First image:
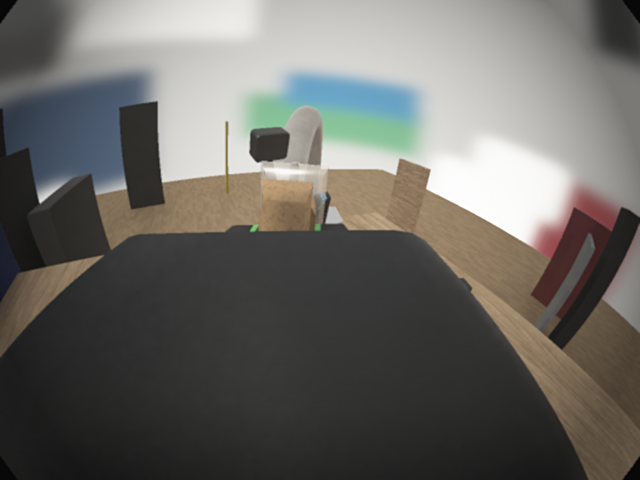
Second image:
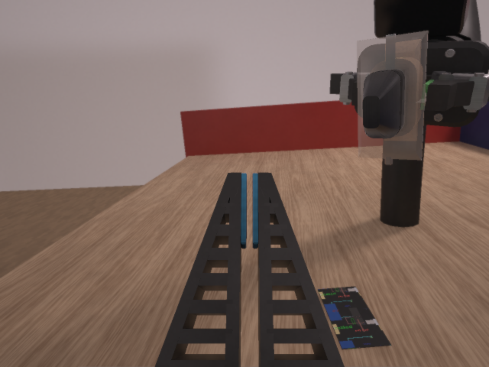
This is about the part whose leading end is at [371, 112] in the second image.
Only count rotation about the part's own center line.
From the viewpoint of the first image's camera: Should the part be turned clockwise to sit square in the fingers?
no
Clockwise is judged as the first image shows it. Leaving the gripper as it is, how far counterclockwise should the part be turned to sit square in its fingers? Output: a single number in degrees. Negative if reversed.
6
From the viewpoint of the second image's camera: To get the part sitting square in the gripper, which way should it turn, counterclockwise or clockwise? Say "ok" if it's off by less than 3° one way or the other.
clockwise
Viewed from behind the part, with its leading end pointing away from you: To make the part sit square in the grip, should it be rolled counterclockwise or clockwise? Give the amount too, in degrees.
counterclockwise, 6°
